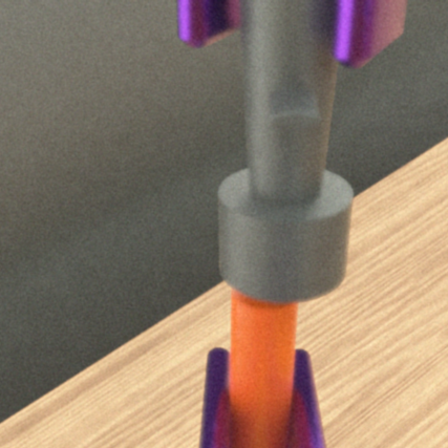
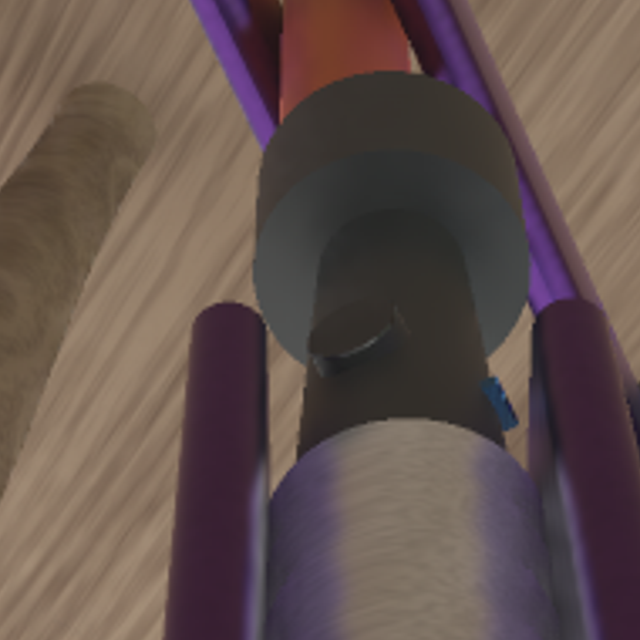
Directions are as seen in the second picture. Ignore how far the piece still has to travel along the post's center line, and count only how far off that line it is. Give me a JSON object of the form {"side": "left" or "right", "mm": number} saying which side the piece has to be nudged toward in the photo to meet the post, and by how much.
{"side": "left", "mm": 2}
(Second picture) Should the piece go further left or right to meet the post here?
left
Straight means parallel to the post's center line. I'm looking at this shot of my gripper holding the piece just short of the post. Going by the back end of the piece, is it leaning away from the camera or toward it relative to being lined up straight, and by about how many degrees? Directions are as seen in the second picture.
Away from the camera, 2°
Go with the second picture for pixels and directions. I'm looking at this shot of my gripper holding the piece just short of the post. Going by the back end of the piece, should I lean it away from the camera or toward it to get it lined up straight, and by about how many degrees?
Toward the camera, 2°
